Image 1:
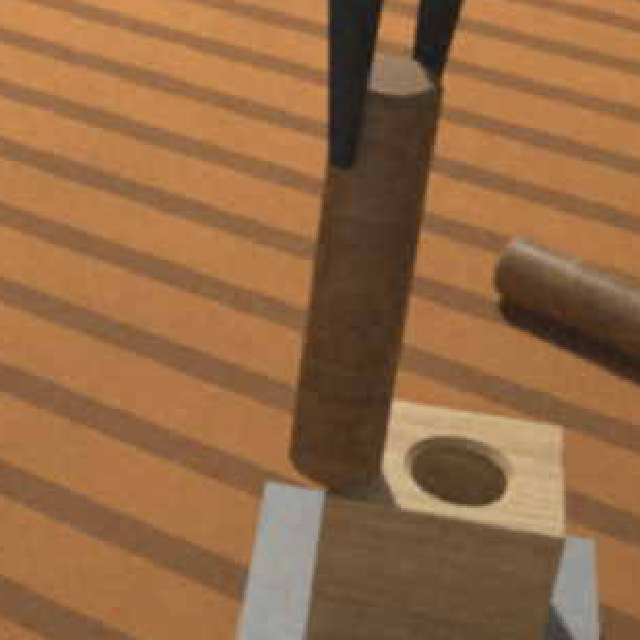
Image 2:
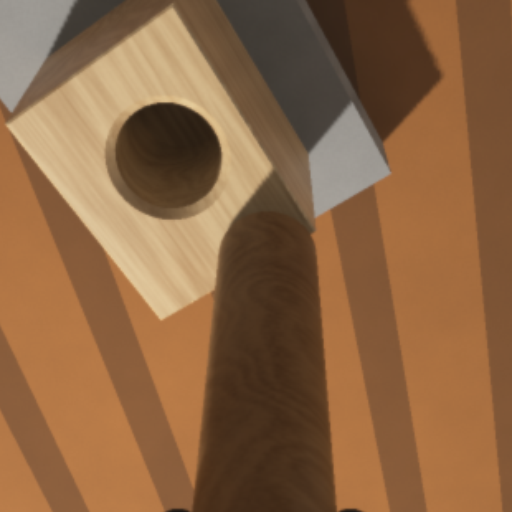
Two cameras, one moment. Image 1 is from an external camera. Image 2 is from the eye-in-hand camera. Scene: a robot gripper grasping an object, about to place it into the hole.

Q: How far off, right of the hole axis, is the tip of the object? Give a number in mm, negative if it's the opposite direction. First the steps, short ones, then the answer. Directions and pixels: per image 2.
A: Tip at [267, 254], hole at [168, 160]
Gap along the axis ≈ 0.2 mm
Pushed straight in, it lands at [267, 253]
Its miss has a component of 107.3 px right
Scale that way ≈ 4.36 px/mm
Offset = 107.3 / 4.36 = 24.6 mm
Answer: 24.6
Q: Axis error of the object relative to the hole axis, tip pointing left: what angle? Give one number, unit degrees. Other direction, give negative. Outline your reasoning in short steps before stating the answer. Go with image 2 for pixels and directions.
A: Tip at [267, 254]
50 mm back along its center line: [266, 370]
If it were straight, that would be at [268, 369]
The difference has a component of 2.0 px left
At about 5.1 px/mm, that's 2.0 / 5.1 = 0.4 mm
Its back end leans asin(0.4 / 50) = 0° that way
Answer: 0
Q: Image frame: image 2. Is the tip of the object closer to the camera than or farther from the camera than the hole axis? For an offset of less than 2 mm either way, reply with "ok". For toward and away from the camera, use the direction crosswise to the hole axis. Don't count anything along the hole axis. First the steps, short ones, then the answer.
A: Image 2: tip at [267, 254], hole at [168, 160]
Image 1: tip at [334, 464], hole at [460, 470]
Let g be the gap along the axis, d the offset away from image 2's camera, and s the offset to the right in image 2
s ≈ 24.6 mm
In image 2 it looks 14.6 mm out along the axis: 0.37 g + 0.92 d - 0.14 s = 14.6
In image 1 it looks -5.6 mm out along the axis: 0.79 g + 0.34 d - 0.51 s = -5.6
Solving: g = 0.4 mm, d = 19.4 mm
Answer: Farther
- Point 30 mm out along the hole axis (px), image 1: [478, 374]
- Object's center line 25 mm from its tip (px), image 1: [345, 385]
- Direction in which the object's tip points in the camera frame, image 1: [0.00, 0.87, 0.50]
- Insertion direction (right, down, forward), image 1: [0.00, 0.87, 0.50]
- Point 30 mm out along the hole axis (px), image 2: [155, 217]
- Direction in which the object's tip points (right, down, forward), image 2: [0.01, -0.64, 0.77]
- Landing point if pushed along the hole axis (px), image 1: [334, 465]
